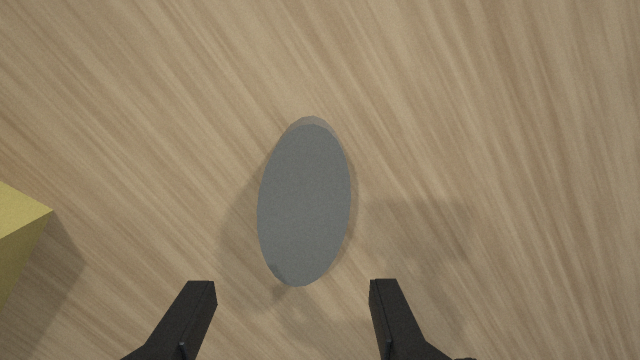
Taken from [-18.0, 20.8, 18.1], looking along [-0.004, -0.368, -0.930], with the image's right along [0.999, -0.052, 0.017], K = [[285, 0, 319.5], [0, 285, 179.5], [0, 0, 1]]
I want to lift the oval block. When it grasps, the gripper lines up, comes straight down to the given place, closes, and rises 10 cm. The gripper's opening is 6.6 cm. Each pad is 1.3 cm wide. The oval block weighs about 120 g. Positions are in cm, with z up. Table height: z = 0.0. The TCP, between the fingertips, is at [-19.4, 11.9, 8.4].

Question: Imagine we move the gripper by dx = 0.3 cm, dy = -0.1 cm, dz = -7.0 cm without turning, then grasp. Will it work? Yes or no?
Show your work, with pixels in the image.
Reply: Open fingertips: [254, 215] and [354, 214]
Their height above the table: 1.3 cm
Way in: clear.
The fingers overlap it by 1.4 cm from their tips.
Width at the pads: 5.5 cm
Once gripped, the pads press on it head-on.
Weight: about 120 g
Center of mass: [303, 204], 0.8 cm horizontally from the middle of where it's gripped
The pads can hold that.
Answer: Yes

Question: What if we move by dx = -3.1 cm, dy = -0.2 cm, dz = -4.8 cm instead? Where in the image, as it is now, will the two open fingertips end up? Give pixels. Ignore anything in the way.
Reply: [190, 238] and [302, 237]

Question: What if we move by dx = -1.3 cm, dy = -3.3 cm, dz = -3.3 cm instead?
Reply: [222, 295] and [336, 294]

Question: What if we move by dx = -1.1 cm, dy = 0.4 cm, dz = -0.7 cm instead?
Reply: [194, 274] and [340, 273]

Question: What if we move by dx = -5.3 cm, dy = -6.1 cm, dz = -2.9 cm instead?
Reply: [163, 340] and [272, 339]

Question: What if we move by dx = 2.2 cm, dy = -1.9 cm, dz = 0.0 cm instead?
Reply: [271, 322] and [416, 320]

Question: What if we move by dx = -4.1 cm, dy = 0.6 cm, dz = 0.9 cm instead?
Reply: [102, 303] and [269, 301]

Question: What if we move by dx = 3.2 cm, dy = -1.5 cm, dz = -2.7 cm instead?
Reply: [297, 274] and [419, 273]
